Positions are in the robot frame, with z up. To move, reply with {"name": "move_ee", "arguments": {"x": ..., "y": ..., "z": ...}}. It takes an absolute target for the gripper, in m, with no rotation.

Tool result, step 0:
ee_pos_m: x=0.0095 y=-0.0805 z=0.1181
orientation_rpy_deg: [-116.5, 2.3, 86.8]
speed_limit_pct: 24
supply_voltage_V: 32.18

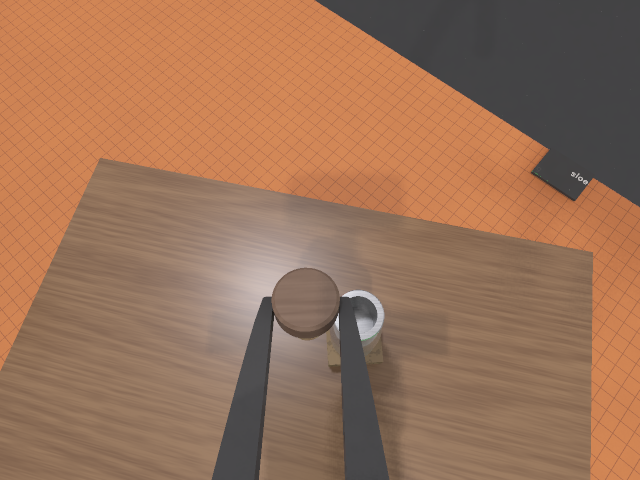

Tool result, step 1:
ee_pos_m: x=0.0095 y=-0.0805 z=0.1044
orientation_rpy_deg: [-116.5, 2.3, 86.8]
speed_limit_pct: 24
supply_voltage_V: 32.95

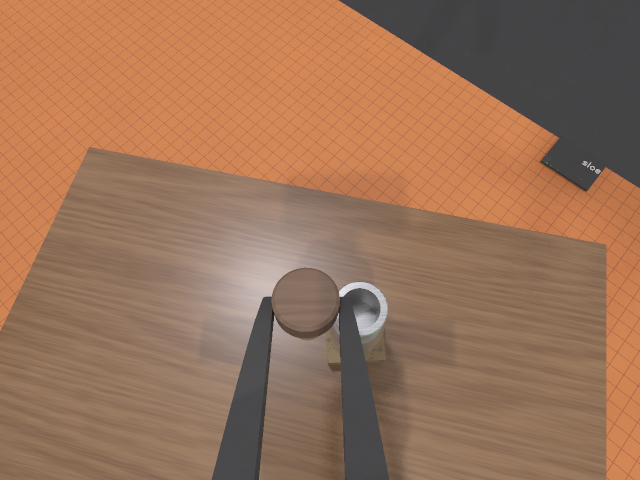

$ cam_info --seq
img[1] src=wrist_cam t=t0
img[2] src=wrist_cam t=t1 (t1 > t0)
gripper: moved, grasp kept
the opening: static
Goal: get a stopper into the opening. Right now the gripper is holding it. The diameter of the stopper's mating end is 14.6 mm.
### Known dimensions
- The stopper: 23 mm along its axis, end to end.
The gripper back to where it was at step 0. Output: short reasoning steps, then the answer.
Now at x=0.0095 y=-0.0805 z=0.1044
Move by x=0.0000 y=0.0000 z=0.0137
x: 0.0095 + 0.0000 = 0.0095
y: -0.0805 + 0.0000 = -0.0805
z: 0.1044 + 0.0137 = 0.1181
=> {"name": "move_ee", "arguments": {"x": 0.0095, "y": -0.0805, "z": 0.1181}}
